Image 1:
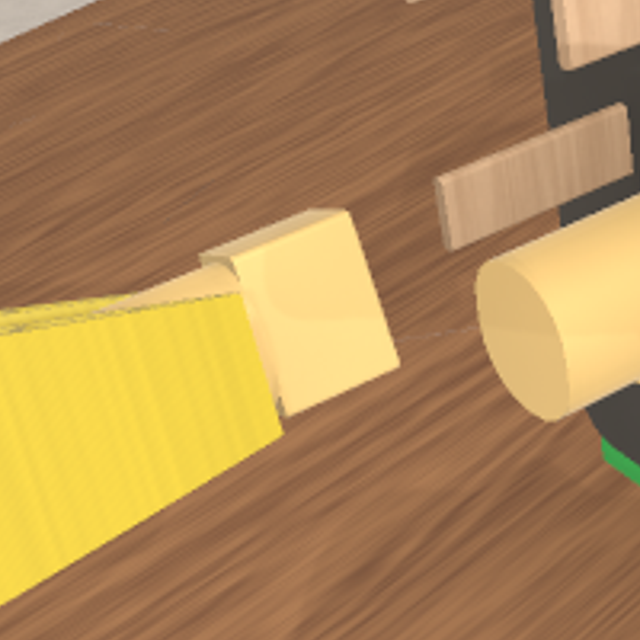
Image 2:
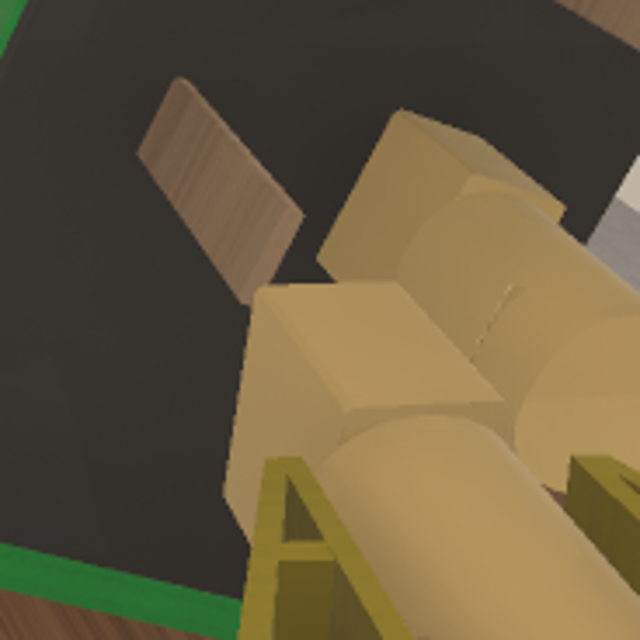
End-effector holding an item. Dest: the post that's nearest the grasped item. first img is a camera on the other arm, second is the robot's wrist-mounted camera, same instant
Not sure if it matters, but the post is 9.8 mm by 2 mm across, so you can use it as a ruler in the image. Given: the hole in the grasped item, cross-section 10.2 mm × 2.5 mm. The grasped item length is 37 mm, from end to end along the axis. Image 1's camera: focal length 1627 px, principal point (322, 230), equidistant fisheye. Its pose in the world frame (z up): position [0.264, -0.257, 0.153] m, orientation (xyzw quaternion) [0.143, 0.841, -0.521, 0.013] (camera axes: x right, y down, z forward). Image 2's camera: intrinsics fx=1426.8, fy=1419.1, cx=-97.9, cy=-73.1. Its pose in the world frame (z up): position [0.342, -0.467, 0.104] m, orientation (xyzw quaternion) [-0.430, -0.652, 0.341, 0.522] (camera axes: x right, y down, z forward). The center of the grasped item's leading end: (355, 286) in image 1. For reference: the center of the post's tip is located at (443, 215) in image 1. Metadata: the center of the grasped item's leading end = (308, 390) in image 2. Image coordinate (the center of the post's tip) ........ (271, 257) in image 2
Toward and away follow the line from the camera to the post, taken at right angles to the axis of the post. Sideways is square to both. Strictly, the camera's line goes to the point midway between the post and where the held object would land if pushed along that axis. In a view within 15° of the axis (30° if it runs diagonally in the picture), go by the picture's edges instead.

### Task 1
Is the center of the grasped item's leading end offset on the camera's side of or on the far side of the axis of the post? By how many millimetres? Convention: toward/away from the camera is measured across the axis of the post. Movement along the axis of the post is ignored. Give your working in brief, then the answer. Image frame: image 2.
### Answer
Image 2: leading end at (308, 390), post at (271, 257)
Image 1: leading end at (355, 286), post at (443, 215)
Let g be the gap along the axis, d the offset away from image 2's camera, and s the offset to the right in image 2
s ≈ -4.0 mm
In image 2 it looks 9.6 mm out along the axis: 0.62 g + 0.78 d + 0.02 s = 9.6
In image 1 it looks 12.8 mm out along the axis: 0.91 g - 0.2 d - 0.37 s = 12.8
Solving: g = 12.9 mm, d = 2.1 mm
Final answer: far side, 2.1 mm
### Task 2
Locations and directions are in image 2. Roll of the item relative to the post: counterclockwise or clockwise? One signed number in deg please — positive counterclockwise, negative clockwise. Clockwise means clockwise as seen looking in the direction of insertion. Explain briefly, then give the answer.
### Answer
Across its leading end, its midline runs from (237, 394) to (379, 387)
Matched to the post, that would run from (244, 372) to (371, 408)
So it's rolled about 19° counterclockwise
Final answer: +19
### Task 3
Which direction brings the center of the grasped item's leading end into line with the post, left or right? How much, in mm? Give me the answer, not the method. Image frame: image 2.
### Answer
right, 4.0 mm
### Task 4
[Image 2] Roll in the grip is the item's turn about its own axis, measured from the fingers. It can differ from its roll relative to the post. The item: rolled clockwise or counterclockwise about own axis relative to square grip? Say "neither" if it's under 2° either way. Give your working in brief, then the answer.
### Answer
Across its leading end, its midline runs from (237, 394) to (379, 387)
Square in the fingers, that would run from (236, 398) to (380, 382)
So it's rolled about 4° clockwise
Final answer: clockwise
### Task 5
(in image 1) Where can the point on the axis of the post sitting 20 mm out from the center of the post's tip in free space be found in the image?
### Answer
(298, 276)
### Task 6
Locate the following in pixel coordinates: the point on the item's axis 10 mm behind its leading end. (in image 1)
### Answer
(281, 317)
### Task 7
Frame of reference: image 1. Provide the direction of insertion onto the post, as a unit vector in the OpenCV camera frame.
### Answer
[0.87, -0.36, 0.35]
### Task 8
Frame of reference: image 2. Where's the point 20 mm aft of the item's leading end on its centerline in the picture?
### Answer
(440, 577)
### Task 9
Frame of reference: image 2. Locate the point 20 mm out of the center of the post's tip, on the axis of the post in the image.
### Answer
(381, 399)
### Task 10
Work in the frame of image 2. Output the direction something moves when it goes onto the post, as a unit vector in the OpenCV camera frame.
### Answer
[-0.16, -0.30, 0.94]
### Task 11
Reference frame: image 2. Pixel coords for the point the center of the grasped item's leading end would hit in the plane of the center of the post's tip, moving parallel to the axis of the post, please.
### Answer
(245, 300)
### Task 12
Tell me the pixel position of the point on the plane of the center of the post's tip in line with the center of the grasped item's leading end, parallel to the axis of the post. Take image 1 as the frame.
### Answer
(446, 247)
